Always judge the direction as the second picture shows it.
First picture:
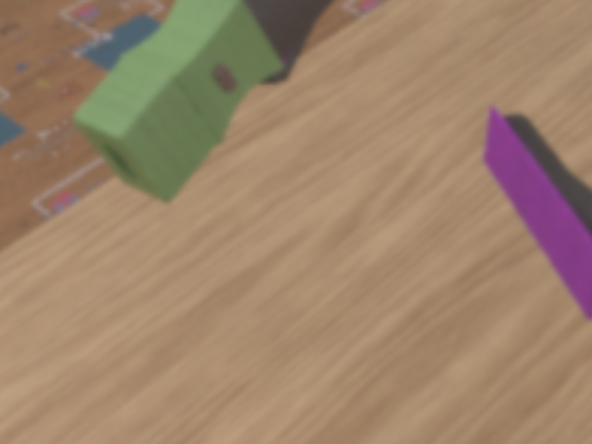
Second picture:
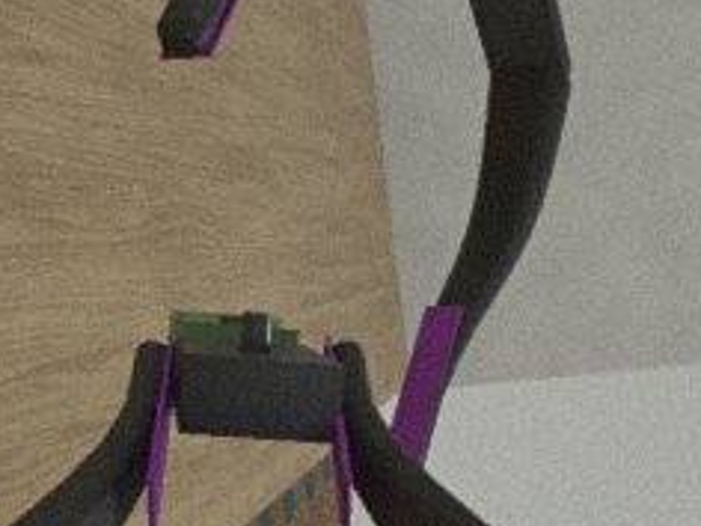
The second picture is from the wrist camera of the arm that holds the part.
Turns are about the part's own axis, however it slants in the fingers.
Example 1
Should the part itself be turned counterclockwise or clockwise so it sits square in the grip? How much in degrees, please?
Counterclockwise, 5°
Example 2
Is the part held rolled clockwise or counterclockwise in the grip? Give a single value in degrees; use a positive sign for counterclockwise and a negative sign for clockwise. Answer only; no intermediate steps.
-5
